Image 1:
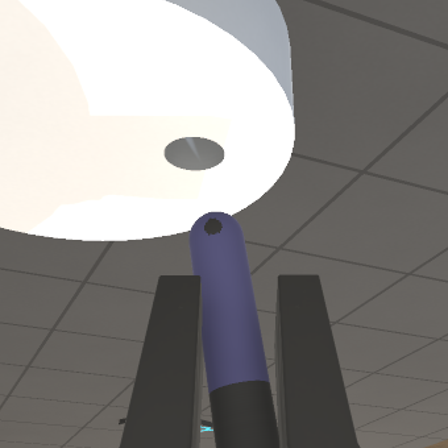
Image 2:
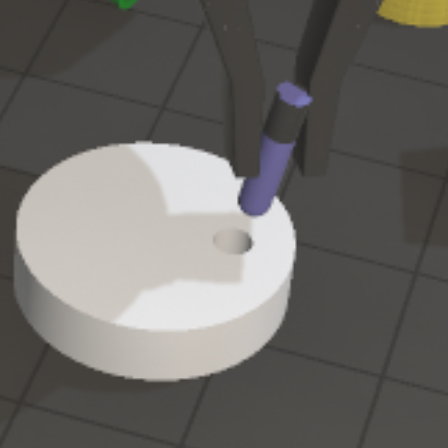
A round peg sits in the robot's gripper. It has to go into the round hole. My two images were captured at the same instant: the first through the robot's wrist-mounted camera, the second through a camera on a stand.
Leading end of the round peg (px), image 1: (212, 214)
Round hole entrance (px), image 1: (194, 154)
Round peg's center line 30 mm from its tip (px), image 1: (247, 443)
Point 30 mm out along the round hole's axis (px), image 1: (185, 359)
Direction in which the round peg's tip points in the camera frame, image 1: [-0.17, -0.83, 0.53]
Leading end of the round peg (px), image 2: (250, 211)
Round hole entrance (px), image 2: (232, 241)
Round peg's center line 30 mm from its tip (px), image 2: (288, 110)
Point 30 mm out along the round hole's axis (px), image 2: (246, 137)
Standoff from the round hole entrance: 9.5 mm
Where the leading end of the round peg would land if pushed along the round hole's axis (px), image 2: (246, 243)
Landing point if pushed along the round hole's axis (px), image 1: (214, 157)
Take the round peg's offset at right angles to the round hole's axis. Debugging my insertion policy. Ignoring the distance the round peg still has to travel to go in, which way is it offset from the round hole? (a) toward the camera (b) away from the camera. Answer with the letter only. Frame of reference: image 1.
b
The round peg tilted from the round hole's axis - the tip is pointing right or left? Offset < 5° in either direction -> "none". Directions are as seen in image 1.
Left
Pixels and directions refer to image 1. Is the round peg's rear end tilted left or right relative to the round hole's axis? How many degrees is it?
Right, 9°
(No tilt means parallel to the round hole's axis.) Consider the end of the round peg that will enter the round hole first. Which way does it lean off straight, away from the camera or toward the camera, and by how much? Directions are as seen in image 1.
Toward the camera, 2°
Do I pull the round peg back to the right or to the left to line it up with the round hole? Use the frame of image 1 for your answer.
left
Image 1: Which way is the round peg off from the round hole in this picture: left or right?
right
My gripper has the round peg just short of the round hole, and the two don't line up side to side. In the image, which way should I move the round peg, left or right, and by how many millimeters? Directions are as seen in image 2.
Left, 3.0 mm
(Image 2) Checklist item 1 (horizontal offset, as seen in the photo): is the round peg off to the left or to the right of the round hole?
Right
